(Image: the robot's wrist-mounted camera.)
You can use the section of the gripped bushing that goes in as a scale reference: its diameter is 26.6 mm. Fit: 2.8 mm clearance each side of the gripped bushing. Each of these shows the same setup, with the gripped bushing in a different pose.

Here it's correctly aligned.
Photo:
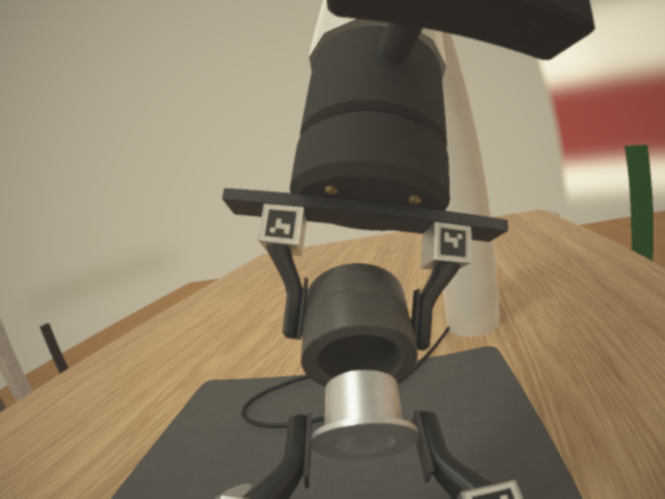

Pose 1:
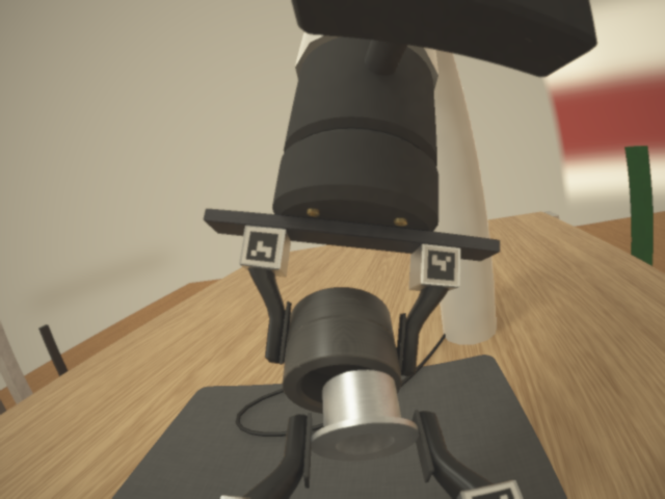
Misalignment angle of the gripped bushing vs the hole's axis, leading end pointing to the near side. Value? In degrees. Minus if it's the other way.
0

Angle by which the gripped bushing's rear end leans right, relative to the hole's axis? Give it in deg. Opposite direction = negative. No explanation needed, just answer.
3
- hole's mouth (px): (342, 390)
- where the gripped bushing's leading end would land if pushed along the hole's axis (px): (358, 382)
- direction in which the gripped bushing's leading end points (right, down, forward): [-0.05, -0.58, 0.82]

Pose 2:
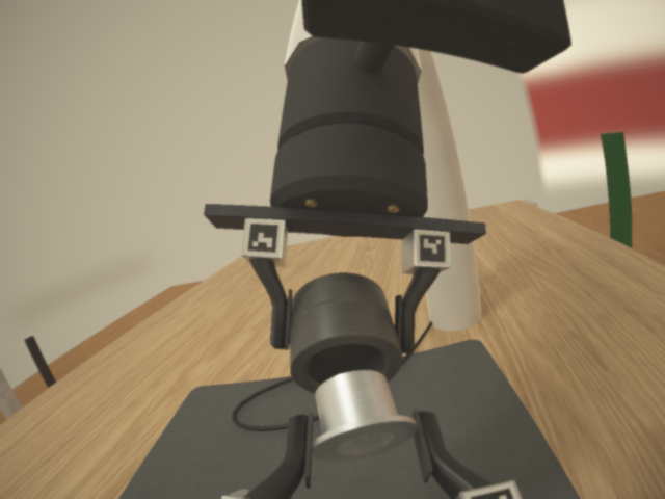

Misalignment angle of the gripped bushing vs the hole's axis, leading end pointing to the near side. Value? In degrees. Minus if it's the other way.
2

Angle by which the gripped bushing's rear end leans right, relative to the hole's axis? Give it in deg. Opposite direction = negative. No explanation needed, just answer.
6
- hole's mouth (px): (346, 370)
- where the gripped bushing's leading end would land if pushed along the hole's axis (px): (347, 361)
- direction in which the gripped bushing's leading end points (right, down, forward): [-0.18, -0.59, 0.79]

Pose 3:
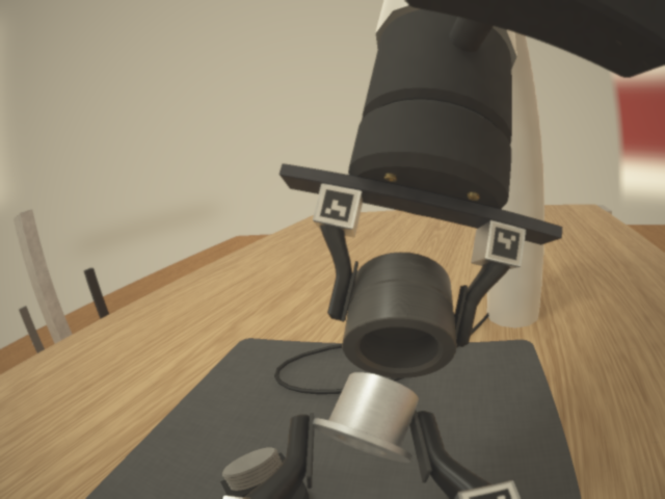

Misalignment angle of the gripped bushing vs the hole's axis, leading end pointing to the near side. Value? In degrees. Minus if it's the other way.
8

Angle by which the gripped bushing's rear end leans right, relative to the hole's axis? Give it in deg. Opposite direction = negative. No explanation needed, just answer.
-15
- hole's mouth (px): (398, 352)
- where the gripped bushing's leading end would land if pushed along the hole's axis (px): (387, 347)
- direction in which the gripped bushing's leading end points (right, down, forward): [0.41, -0.71, 0.57]

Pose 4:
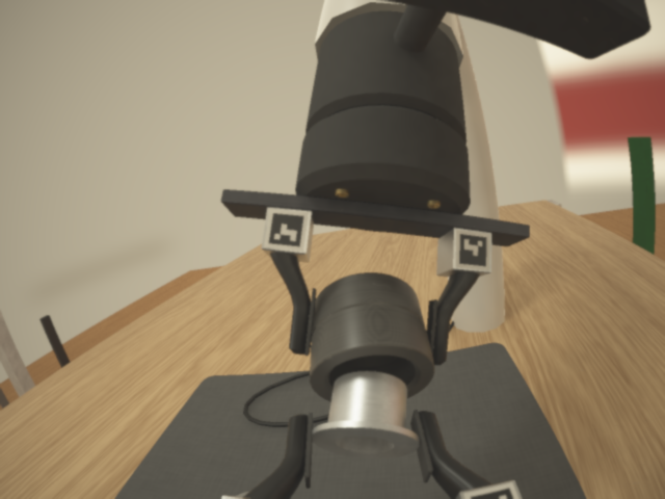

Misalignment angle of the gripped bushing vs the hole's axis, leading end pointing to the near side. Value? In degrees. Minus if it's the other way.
1

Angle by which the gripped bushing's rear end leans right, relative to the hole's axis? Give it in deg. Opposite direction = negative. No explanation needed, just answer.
-9
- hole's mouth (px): (372, 381)
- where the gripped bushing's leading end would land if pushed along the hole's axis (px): (369, 384)
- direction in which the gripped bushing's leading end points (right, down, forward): [0.14, -0.63, 0.77]

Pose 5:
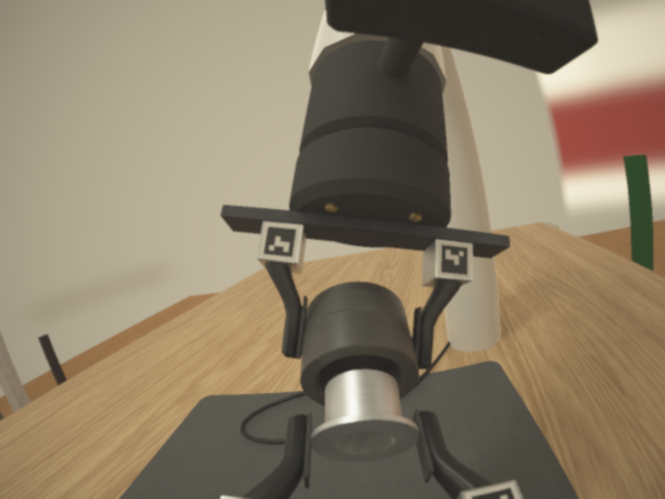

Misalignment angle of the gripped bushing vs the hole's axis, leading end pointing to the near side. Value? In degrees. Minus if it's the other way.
0

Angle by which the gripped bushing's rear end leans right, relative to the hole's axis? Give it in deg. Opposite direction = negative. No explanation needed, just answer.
0
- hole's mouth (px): (360, 383)
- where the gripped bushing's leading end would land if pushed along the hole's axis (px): (360, 379)
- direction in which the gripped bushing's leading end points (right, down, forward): [0.00, -0.54, 0.84]

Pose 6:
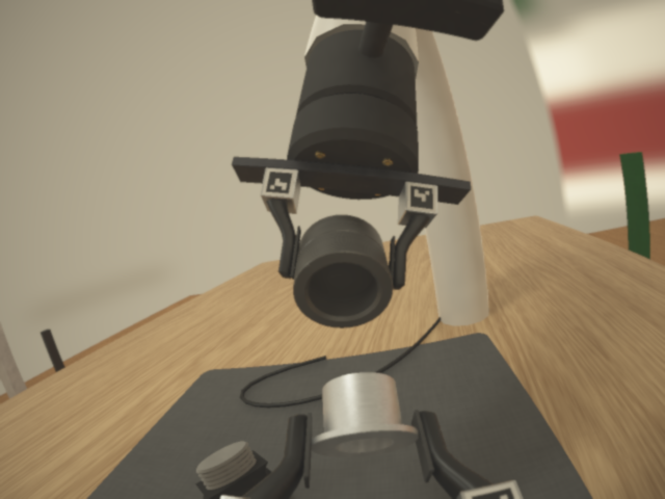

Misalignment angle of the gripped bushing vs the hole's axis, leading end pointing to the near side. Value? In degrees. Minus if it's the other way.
9

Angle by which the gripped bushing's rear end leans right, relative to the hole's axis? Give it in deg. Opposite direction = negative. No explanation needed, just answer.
2
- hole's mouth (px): (343, 293)
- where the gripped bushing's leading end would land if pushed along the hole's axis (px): (352, 302)
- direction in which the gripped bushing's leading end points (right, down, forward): [-0.05, -0.67, 0.75]

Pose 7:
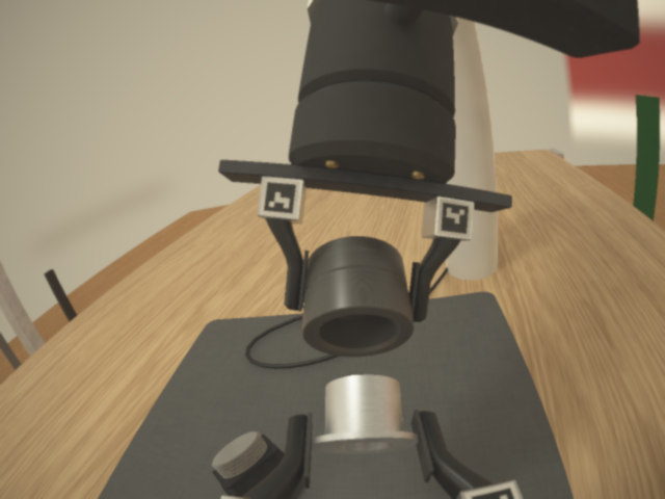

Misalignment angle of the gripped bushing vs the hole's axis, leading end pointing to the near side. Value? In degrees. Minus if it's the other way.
-1

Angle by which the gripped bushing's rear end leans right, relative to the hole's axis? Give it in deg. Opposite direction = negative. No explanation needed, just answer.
0
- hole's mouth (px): (358, 335)
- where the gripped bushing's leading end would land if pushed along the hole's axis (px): (359, 329)
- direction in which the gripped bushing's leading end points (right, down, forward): [0.01, -0.73, 0.68]
